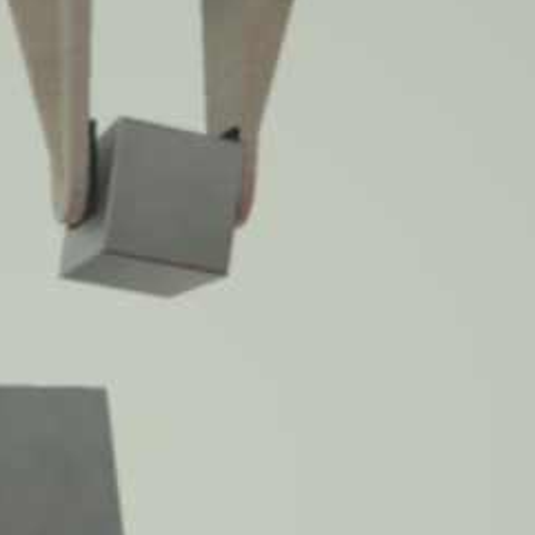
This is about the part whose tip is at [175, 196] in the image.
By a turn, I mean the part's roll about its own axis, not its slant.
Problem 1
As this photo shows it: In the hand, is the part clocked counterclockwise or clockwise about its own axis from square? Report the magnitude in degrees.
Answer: 9 degrees clockwise
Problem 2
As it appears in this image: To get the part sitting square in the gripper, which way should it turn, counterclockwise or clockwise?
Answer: Counterclockwise
